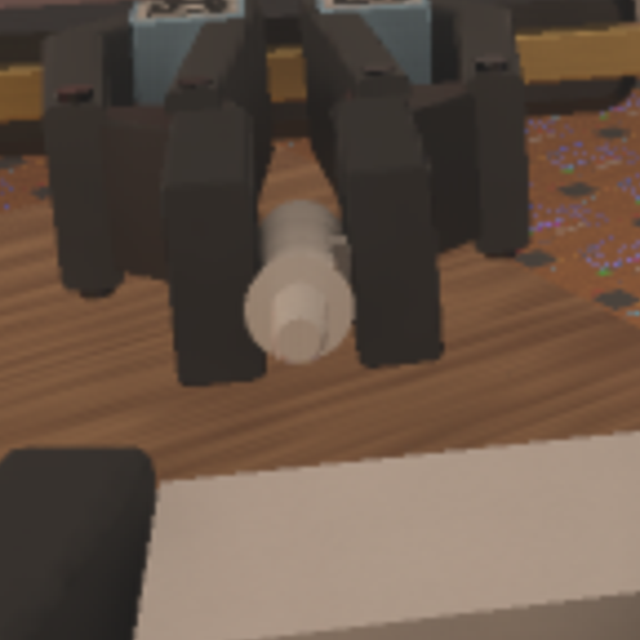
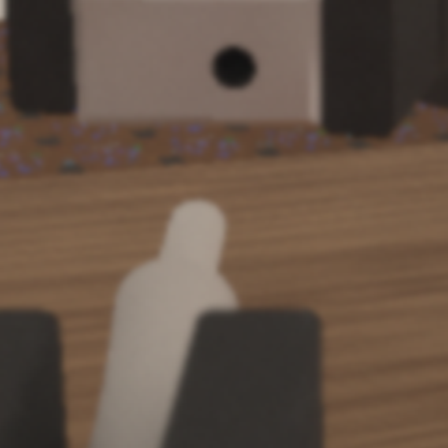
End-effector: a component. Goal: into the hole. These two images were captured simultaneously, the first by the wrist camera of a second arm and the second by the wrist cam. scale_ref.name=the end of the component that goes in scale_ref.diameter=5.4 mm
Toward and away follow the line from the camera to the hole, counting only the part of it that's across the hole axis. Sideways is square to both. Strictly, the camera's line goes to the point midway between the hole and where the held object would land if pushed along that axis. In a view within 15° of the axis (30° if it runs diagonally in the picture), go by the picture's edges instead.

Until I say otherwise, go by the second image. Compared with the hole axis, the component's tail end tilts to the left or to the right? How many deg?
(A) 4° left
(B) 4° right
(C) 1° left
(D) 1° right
B

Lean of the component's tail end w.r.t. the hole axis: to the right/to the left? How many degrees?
right, 4°
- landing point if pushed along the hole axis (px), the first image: [299, 615]
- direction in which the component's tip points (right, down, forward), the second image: [0.01, -0.40, 0.92]
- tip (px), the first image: [299, 340]
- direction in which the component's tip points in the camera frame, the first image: [0.23, 0.09, -0.97]
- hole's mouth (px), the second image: [234, 67]
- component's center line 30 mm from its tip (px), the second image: [153, 403]
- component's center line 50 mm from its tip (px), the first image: [300, 257]
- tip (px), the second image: [199, 218]
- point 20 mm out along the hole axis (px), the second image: [213, 112]

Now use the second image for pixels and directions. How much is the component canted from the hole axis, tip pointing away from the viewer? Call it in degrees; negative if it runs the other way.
-8
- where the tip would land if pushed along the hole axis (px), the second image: [257, 73]
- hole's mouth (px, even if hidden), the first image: [343, 599]
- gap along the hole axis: 53 mm
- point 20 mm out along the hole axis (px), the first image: [337, 476]
